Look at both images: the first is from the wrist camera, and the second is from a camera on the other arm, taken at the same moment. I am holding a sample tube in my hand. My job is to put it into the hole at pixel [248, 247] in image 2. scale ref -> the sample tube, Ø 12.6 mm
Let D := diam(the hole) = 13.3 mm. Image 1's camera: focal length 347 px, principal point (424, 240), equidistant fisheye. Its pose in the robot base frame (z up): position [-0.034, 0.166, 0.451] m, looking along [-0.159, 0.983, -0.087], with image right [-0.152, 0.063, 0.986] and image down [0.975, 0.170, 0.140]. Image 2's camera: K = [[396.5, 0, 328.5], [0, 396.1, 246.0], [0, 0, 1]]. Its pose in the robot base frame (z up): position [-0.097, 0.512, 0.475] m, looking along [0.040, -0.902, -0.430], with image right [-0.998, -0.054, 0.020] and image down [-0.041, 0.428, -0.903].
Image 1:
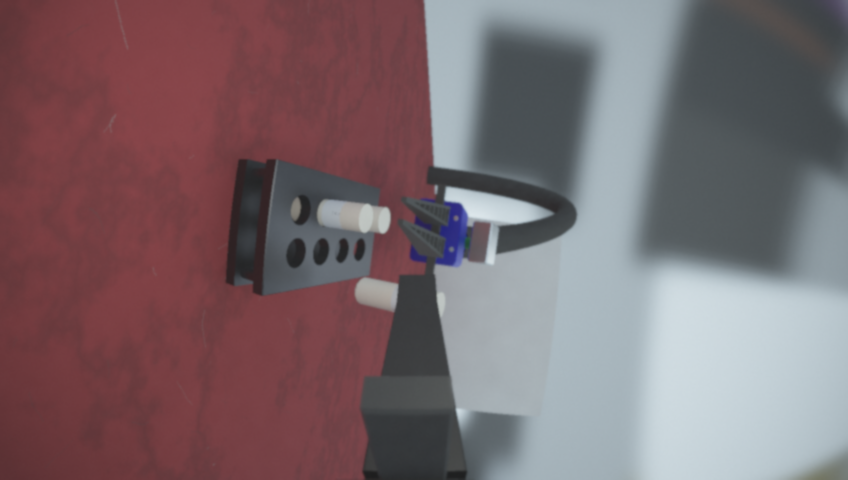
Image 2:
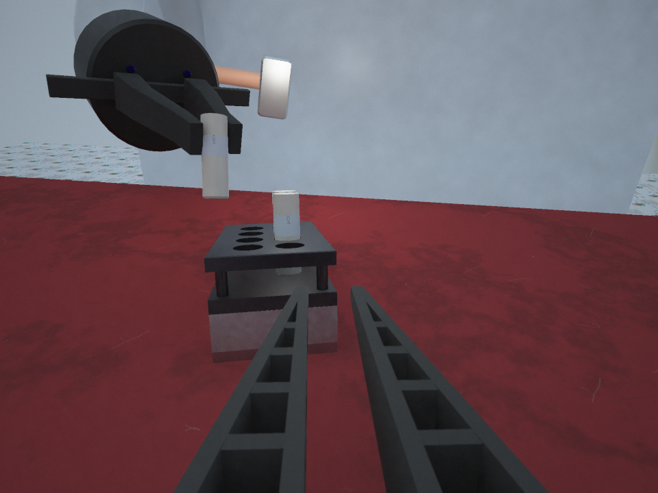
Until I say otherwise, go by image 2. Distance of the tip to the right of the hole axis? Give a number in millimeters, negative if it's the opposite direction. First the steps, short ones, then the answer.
Tip at (216, 198), hole at (248, 247)
Gap along the axis ≈ 19.8 mm
Pushed straight in, it lands at (218, 237)
Its miss has a component of 28.2 px left
Scale that way ≈ 2.16 px/mm
Offset = 28.2 / 2.16 = 13.1 mm
Answer: -13.1
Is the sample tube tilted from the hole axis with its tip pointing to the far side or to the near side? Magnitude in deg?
near side, 6 degrees
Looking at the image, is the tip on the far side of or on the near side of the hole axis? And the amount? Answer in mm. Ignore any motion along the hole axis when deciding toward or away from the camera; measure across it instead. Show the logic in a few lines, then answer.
Image 2: tip at (216, 198), hole at (248, 247)
Image 1: tip at (362, 290), hole at (359, 249)
Let g be the gap along the axis, d the offset away from image 2's camera, and s the offset to the right in image 2
s ≈ -13.0 mm
In image 2 it looks 25.1 mm out along the axis: 0.98 g + 0.2 d + 0.01 s = 25.1
In image 1 it looks 4.4 mm out along the axis: 0.87 g - 0.48 d - 0.1 s = 4.4
Solving: g = 19.8 mm, d = 29.3 mm
Answer: far side, 29.3 mm
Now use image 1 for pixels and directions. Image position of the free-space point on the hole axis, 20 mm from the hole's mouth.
(391, 255)
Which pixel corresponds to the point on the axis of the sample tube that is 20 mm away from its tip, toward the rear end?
(398, 298)
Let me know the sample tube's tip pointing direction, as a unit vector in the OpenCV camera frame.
[-0.89, -0.11, 0.43]
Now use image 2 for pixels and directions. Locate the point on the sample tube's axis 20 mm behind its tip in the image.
(215, 158)
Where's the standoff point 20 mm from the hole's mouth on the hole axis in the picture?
(245, 202)
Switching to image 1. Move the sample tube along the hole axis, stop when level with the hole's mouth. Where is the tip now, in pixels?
(328, 282)
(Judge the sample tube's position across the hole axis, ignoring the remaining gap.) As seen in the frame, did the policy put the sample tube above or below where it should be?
Below
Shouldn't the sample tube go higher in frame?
Yes
